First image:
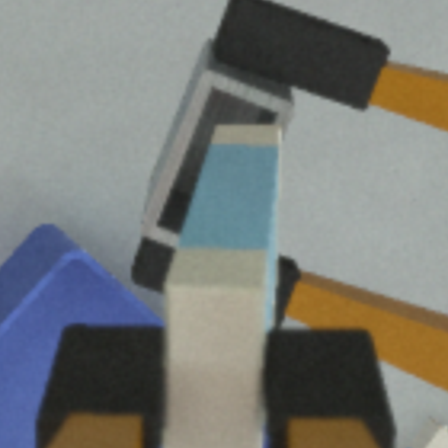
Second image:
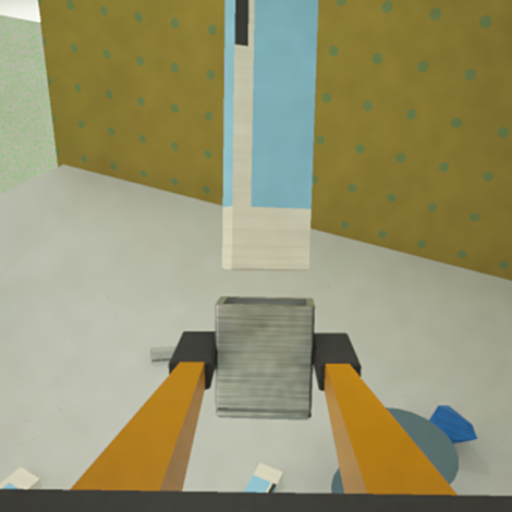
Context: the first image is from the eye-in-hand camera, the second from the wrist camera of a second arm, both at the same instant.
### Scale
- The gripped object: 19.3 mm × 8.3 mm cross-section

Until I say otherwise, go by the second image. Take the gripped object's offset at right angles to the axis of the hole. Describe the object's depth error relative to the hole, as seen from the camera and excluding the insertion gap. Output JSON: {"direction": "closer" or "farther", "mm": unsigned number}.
{"direction": "closer", "mm": 4.4}
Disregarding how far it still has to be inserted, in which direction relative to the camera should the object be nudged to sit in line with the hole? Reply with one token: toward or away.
away
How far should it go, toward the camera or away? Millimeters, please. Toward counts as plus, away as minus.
-4.4 mm
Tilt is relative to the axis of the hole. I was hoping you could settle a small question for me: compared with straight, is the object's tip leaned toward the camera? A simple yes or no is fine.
Yes
